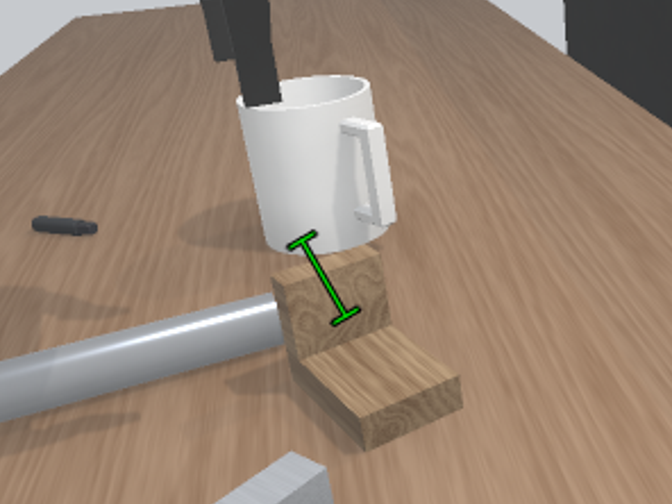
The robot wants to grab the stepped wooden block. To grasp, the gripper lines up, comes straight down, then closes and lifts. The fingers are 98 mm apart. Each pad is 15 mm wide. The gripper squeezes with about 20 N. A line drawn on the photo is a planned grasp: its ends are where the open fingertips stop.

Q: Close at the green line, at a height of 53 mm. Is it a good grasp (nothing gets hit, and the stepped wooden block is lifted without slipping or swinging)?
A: Yes.
